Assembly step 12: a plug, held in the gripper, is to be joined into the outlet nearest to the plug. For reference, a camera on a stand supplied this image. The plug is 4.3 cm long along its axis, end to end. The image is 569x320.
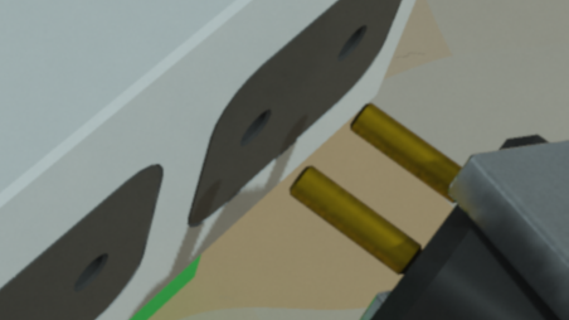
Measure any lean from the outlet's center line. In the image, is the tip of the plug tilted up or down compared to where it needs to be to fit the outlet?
down
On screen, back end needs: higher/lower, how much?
Lower, 2.0°
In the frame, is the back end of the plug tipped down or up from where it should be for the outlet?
up
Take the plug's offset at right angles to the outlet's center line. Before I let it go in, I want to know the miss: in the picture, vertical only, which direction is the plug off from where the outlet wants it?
Down
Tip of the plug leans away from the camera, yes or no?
No
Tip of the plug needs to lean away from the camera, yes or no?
Yes
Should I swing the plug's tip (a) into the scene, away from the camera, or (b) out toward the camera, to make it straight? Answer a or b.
a
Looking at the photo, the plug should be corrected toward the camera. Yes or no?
No
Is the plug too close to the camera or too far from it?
Too close
